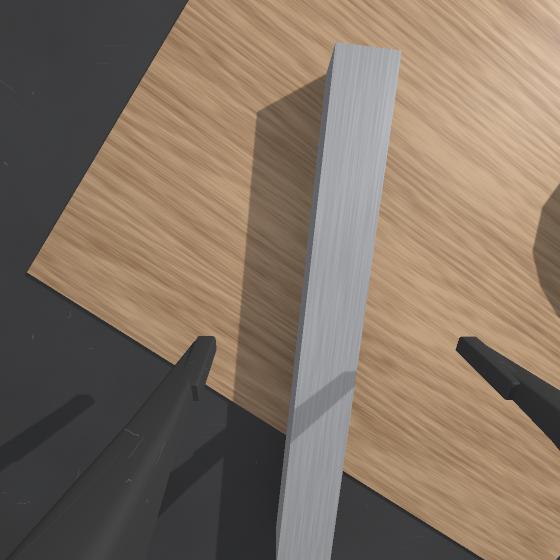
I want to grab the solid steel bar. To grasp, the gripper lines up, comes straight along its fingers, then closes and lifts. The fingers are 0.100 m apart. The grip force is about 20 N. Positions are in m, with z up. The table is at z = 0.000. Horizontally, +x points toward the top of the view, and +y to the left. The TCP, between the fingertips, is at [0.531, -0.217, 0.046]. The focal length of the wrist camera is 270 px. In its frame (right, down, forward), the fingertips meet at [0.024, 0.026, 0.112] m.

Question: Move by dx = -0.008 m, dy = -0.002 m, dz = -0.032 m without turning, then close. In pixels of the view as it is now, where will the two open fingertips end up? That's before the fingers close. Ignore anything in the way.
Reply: [234, 335] and [419, 335]

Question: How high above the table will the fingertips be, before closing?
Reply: 0.013 m

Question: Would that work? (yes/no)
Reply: yes

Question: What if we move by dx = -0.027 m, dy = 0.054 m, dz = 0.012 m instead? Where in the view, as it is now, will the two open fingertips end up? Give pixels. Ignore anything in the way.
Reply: [67, 425] and [333, 423]

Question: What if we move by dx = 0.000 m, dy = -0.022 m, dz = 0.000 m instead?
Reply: [269, 342] and [508, 343]
